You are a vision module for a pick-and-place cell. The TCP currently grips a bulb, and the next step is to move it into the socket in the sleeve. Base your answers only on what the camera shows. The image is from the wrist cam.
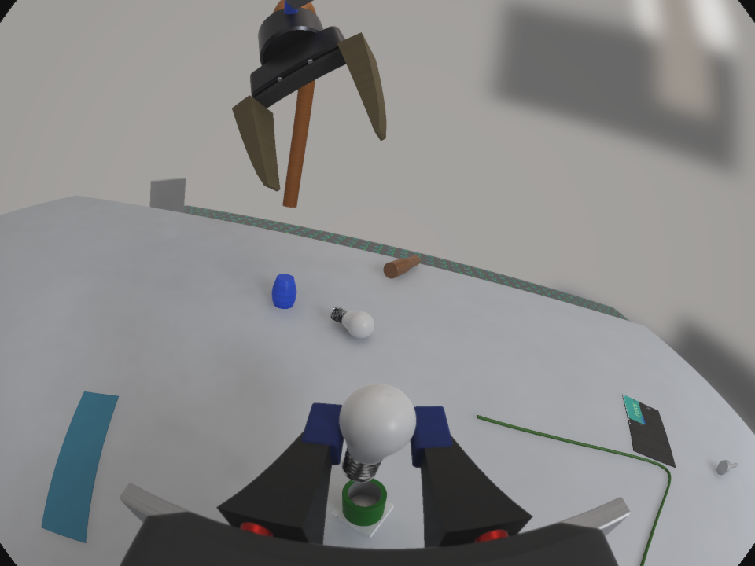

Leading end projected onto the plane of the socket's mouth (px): [356, 497]
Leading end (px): [358, 469]
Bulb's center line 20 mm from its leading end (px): [373, 432]
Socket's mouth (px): [364, 493]

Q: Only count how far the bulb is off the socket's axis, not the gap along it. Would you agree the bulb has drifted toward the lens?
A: Yes
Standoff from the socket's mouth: 20.1 mm
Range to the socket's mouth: 11.9 cm
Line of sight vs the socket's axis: 31°

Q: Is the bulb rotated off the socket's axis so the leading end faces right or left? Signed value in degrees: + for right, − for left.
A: -10

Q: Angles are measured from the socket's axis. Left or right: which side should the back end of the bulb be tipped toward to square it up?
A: Left
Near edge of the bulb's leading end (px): [357, 482]
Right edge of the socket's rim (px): [381, 494]
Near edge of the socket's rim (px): [363, 506]

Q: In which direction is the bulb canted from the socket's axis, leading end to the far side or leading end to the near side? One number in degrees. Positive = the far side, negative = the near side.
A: 1
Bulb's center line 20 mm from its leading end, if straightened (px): [360, 430]
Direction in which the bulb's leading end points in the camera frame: [-0.25, 0.92, 0.30]
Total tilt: 10°
